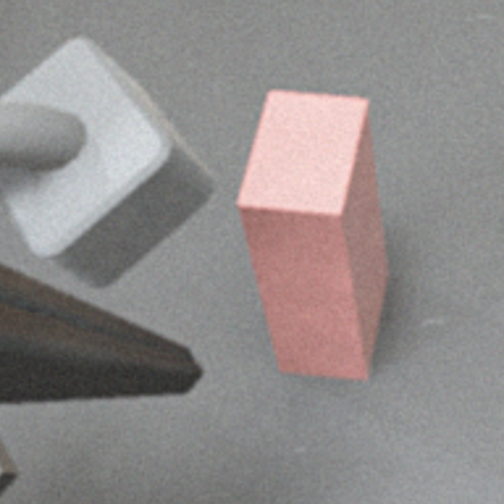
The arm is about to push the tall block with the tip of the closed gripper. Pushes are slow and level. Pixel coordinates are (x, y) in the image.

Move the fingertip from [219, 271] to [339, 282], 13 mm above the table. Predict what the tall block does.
It slides, and turns clockwise by about 30° (seen from above).
